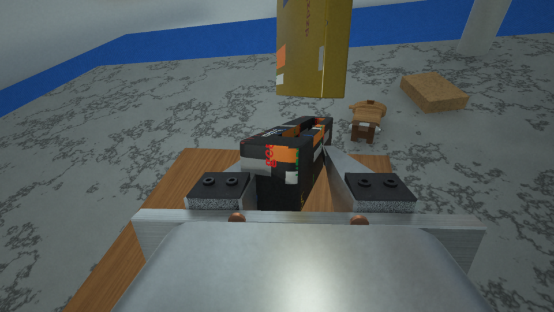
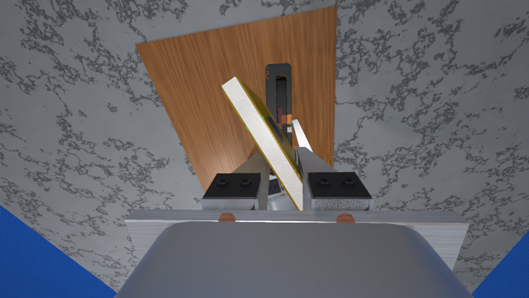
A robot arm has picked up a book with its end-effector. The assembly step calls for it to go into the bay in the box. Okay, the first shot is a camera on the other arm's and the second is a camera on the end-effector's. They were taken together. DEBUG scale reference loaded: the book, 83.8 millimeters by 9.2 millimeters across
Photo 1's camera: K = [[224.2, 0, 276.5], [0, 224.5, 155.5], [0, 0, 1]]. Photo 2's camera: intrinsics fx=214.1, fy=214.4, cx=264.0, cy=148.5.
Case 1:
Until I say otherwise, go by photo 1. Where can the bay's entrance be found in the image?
(307, 124)
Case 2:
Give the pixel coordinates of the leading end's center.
(299, 96)
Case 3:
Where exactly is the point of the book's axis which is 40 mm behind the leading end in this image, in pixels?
(302, 8)
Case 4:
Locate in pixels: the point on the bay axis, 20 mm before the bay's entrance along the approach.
(309, 91)
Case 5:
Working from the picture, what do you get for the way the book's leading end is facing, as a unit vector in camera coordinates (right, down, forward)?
[-0.01, 0.96, 0.27]
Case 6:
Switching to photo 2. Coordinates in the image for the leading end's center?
(281, 139)
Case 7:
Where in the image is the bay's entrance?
(281, 118)
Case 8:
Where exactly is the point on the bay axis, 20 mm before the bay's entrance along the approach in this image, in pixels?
(281, 118)
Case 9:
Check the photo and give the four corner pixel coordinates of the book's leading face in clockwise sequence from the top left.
(254, 104), (262, 99), (307, 173), (299, 177)
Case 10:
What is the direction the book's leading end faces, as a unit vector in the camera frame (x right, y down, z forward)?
[0.08, -0.14, 0.99]
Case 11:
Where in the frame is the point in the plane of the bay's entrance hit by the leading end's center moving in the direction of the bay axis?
(281, 137)
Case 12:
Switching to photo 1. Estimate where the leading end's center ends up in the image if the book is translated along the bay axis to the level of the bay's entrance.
(297, 129)
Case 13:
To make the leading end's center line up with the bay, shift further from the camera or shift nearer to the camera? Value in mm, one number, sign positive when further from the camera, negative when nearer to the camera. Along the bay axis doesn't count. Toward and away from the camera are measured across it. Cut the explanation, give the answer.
19.6
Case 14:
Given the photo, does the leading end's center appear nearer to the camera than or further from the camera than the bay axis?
nearer
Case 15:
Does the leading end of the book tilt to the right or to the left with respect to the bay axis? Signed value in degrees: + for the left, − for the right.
0.0
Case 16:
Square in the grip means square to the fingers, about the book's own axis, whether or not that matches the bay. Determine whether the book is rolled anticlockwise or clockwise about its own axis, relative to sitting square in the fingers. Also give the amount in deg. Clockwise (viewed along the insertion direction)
anticlockwise, 30.5°
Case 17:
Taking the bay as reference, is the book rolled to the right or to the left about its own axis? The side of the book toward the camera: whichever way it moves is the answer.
right
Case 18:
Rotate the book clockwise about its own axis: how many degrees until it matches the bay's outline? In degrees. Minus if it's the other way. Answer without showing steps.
30.5
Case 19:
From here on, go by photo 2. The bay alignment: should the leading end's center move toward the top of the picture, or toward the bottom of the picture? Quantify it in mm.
up, 20.4 mm
